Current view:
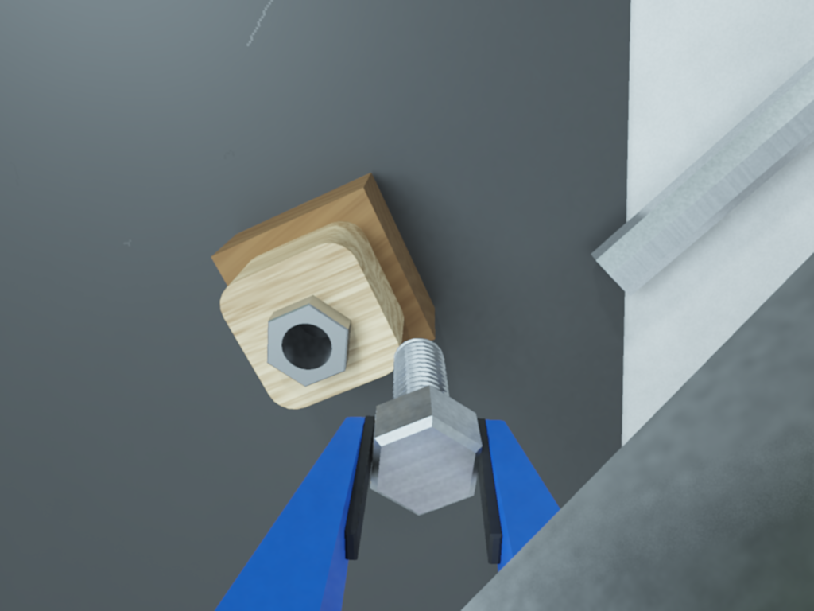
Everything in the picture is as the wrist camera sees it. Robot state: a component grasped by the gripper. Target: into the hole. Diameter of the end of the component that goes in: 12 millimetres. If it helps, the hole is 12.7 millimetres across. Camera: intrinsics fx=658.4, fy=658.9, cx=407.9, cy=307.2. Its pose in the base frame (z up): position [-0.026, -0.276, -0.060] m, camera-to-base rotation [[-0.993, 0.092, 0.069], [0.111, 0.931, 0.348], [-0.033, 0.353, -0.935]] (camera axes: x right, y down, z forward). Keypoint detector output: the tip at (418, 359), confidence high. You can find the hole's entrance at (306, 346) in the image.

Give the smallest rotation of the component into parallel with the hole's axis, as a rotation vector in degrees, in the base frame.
[3, 2, 0]

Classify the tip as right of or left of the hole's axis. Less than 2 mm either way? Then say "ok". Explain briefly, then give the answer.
Tip at (418, 359), hole at (306, 346)
Gap along the axis ≈ 11.3 mm
Pushed straight in, it lands at (419, 340)
Its miss has a component of 108.2 px right
Scale that way ≈ 4.02 px/mm
Offset = 108.2 / 4.02 = 26.9 mm
Answer: Right

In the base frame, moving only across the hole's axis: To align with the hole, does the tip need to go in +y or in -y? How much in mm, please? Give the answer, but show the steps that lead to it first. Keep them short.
Move right ≈ -26.9 mm, along [-0.94, 0.34, 0.00]
Move away from the camera ≈ 8.8 mm, along [0.34, 0.94, 0.00]
y: -26.9 × 0.34 + 8.8 × 0.94 = -0.9 mm
Answer: -y, 0.9 mm

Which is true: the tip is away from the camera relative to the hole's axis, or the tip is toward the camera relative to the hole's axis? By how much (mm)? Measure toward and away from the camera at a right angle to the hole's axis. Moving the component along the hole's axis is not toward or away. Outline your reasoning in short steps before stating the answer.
Tip at (418, 359), hole at (306, 346)
Gap along the axis ≈ 11.3 mm
Pushed straight in, it lands at (419, 340)
Its miss has a component of 32.4 px toward the camera
Scale that way ≈ 3.67 px/mm
Offset = 32.4 / 3.67 = 8.8 mm
Answer: Toward, 8.8 mm

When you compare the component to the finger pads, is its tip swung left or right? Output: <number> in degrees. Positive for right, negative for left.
-3

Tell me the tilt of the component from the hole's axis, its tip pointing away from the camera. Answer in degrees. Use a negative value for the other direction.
-2

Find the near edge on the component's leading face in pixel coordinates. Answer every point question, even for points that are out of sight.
(424, 338)

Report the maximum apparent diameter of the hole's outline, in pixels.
51 px

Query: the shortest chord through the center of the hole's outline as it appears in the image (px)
45 px

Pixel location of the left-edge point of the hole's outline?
(281, 341)

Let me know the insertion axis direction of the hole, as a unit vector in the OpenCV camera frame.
[0.03, -0.35, 0.93]

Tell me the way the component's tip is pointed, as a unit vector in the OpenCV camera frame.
[-0.01, -0.40, 0.91]

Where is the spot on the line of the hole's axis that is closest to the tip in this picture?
(298, 366)

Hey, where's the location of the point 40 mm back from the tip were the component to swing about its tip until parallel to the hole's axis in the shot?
(414, 457)
